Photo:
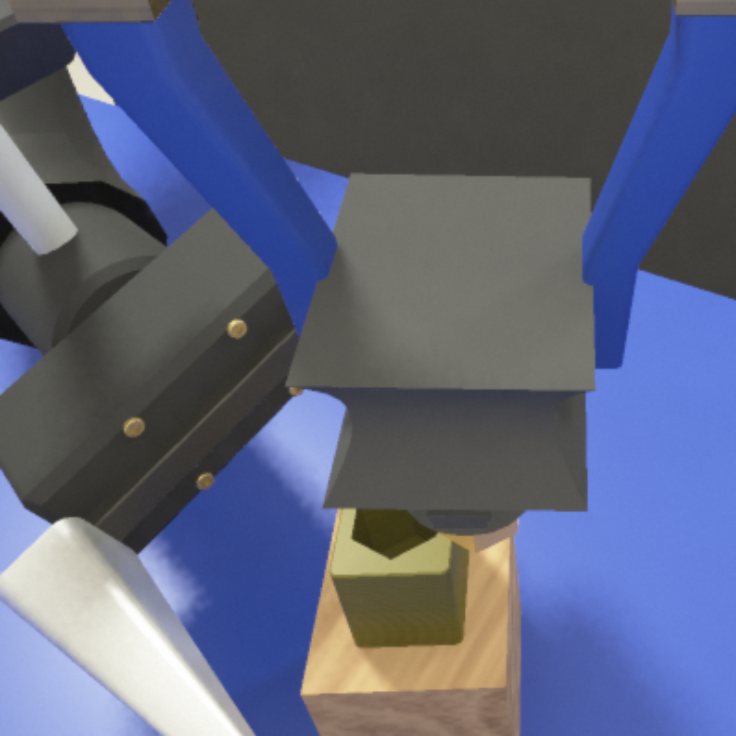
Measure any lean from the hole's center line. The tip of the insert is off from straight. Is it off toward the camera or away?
away
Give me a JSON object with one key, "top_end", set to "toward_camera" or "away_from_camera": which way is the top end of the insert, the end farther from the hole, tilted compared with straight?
{"top_end": "toward_camera"}
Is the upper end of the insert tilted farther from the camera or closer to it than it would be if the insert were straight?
closer
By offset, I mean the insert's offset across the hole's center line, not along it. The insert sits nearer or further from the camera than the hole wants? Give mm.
Nearer, 8.5 mm.
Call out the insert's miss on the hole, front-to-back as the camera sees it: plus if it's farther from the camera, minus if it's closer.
-8.5 mm
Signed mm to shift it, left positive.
17.8 mm
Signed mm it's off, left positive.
-17.8 mm
